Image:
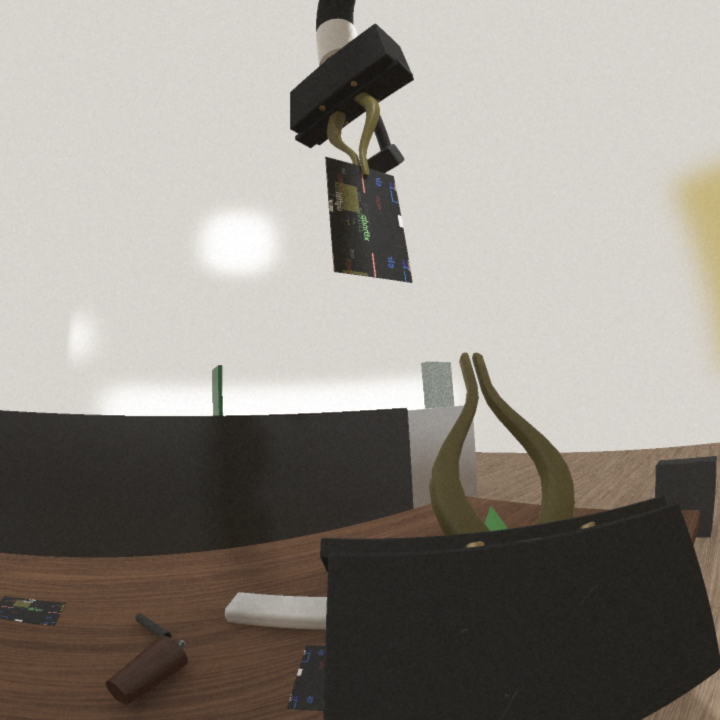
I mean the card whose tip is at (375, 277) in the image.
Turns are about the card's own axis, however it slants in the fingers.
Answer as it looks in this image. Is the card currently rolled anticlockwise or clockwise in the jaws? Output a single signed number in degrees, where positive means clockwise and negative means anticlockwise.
-19
